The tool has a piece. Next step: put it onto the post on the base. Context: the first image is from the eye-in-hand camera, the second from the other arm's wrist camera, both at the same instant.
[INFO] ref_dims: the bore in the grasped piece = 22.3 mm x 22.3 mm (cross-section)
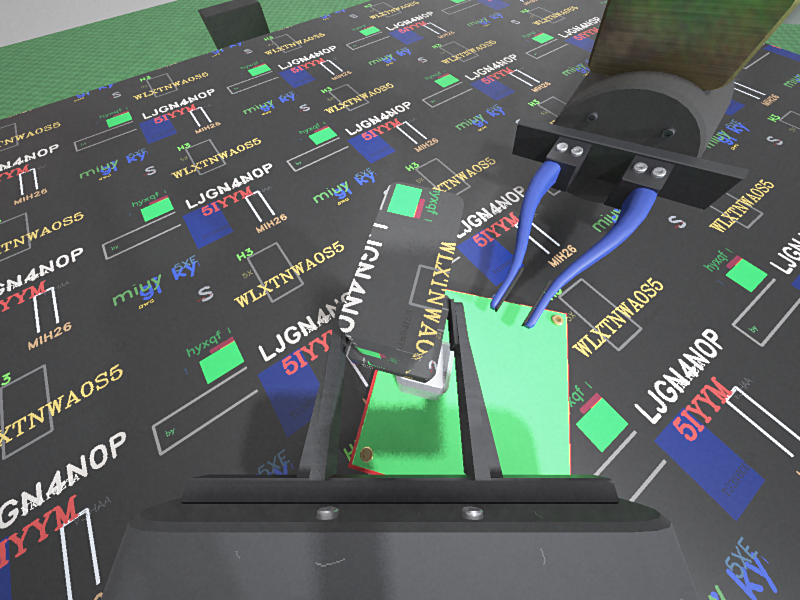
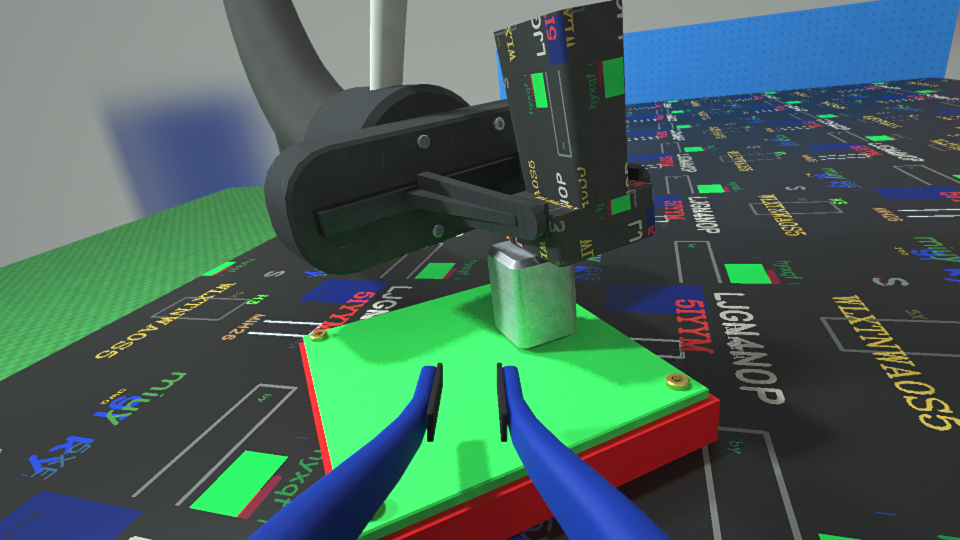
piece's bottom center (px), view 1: (399, 334)
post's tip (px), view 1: (426, 361)
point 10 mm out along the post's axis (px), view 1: (427, 355)
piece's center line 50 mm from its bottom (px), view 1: (405, 281)
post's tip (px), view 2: (528, 246)
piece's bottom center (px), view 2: (579, 237)
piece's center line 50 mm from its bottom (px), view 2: (557, 65)
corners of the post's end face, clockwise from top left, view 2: (490, 245), (539, 232), (568, 247), (516, 261)
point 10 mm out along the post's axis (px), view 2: (525, 215)
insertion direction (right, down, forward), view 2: [0.11, 0.92, 0.37]
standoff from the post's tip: 0.0018 m
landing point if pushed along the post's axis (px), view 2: (579, 243)
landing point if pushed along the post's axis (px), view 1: (399, 335)
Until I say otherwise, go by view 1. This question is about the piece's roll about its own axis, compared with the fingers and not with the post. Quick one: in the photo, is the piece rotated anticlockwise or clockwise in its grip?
It's rotated clockwise in its grip.
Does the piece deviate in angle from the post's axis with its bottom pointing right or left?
left
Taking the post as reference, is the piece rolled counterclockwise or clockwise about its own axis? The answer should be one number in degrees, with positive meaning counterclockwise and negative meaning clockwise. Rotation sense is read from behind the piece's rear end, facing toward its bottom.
-1
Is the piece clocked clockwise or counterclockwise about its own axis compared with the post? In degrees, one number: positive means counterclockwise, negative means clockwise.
-1
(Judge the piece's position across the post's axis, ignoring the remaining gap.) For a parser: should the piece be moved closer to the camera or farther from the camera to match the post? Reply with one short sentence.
It should be moved closer to the camera.
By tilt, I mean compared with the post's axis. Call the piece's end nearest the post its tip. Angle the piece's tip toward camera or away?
toward
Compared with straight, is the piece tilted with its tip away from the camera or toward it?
It's tilted with its tip away from the camera.
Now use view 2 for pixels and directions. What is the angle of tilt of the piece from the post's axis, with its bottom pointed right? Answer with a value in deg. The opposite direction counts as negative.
4
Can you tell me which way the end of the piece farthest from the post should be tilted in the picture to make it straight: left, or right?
Right
